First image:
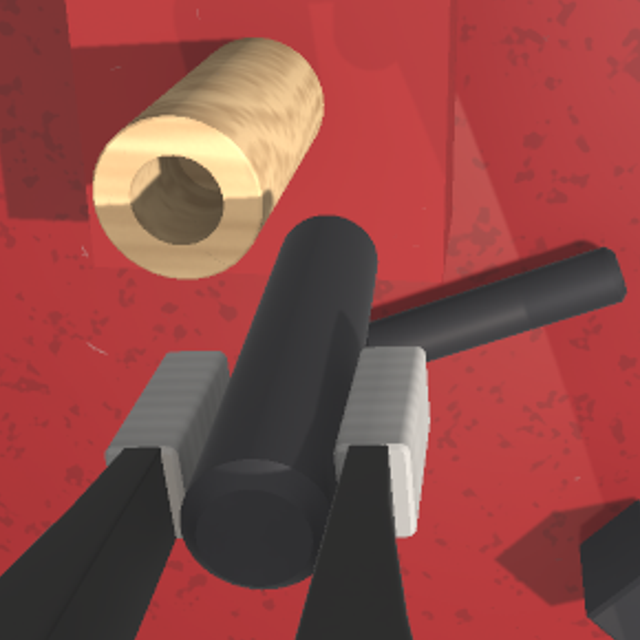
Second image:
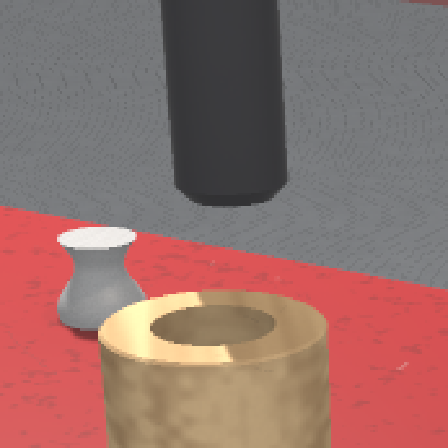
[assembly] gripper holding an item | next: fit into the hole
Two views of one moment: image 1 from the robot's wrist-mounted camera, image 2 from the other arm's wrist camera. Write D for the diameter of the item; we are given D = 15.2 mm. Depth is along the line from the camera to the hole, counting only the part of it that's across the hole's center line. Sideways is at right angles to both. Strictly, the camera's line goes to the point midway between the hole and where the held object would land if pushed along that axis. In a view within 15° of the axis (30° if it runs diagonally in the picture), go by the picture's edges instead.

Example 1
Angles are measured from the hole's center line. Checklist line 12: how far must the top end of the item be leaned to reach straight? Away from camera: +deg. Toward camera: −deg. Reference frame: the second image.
-3°

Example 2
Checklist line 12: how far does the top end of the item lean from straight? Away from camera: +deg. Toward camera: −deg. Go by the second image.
3°

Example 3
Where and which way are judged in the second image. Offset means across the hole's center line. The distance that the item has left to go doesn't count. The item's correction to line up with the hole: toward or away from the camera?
Toward

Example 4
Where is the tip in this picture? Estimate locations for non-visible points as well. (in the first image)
[330, 256]

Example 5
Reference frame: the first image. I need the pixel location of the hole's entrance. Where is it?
[176, 200]

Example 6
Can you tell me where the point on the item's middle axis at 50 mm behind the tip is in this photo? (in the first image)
[284, 425]

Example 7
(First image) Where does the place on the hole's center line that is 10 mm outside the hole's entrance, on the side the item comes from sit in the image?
[158, 222]

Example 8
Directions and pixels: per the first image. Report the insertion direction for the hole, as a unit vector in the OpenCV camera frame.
[0.08, -0.38, 0.92]

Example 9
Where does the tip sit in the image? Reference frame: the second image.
[232, 197]

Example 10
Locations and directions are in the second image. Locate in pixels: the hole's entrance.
[213, 325]

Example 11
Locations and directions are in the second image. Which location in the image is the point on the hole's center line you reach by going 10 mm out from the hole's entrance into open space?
[208, 246]

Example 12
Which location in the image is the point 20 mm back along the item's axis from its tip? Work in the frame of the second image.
[222, 42]

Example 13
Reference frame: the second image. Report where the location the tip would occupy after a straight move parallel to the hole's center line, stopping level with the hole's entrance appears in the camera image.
[236, 259]

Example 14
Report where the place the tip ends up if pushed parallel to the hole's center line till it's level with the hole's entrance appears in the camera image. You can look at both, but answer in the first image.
[338, 236]

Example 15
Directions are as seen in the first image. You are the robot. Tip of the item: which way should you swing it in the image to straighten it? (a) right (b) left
a

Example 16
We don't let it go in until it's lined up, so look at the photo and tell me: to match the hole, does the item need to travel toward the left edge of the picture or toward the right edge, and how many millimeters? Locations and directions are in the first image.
Toward the left edge, 25 mm

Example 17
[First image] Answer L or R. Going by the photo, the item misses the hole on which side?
R
